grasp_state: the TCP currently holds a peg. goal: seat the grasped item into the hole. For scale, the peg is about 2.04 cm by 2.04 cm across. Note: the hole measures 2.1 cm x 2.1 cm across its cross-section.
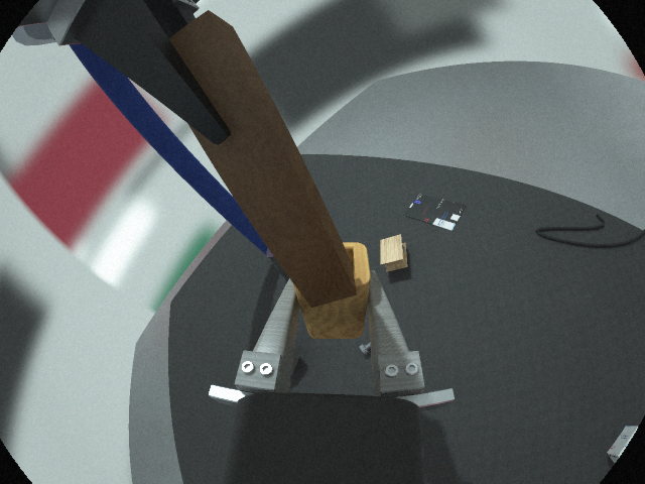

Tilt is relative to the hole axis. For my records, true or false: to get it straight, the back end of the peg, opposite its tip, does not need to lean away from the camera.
True
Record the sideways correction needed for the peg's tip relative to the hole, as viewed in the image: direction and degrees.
Left, 17°
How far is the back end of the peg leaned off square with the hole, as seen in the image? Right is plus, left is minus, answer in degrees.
-17°
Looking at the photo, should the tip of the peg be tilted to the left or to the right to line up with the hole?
To the left.
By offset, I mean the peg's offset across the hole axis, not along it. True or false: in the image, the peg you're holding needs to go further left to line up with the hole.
False
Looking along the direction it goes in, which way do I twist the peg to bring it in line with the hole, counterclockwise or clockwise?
Twist it 6° clockwise.
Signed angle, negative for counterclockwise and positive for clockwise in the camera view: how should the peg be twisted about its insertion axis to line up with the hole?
6°
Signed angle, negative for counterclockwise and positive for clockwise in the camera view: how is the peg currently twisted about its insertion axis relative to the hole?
-6°
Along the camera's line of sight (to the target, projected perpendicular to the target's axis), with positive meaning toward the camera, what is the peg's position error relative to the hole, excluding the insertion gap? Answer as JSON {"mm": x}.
{"mm": 17.8}
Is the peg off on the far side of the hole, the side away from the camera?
No
